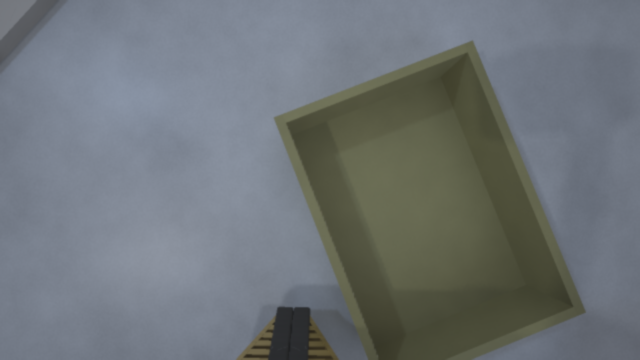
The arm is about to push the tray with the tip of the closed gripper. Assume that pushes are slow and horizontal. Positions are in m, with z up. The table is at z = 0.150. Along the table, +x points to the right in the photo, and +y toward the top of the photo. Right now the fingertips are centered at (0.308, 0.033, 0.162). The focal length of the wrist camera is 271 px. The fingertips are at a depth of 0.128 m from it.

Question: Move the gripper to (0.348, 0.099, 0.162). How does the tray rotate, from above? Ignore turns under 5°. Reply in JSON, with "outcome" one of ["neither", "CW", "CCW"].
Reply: {"outcome": "CW"}
